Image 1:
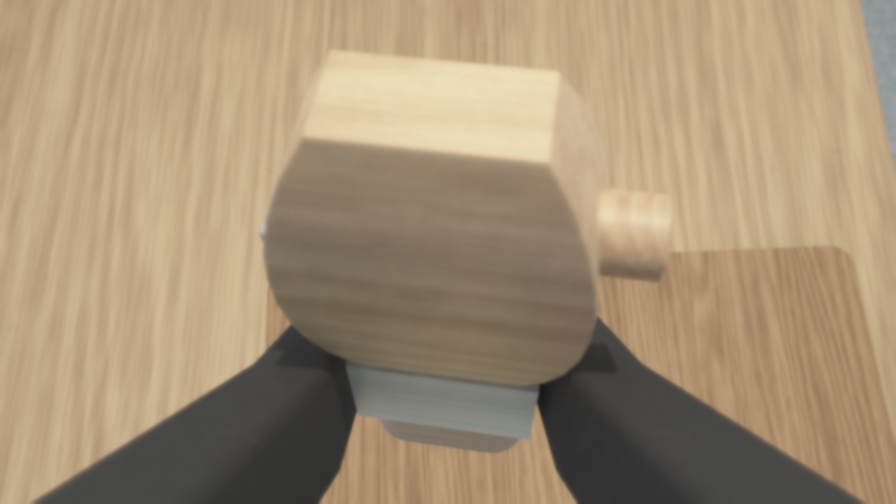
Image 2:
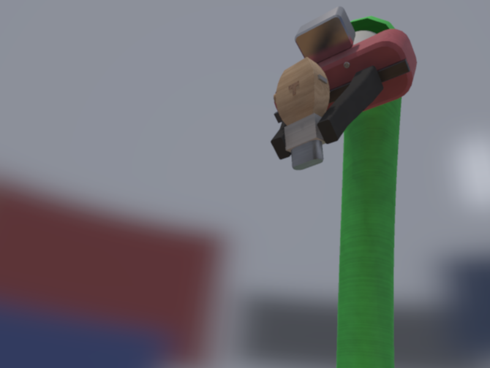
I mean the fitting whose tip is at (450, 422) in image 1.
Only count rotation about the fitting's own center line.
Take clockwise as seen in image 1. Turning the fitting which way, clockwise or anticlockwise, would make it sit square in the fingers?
anticlockwise
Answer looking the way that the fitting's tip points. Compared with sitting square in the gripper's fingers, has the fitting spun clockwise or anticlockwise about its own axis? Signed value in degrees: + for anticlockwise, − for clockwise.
-9
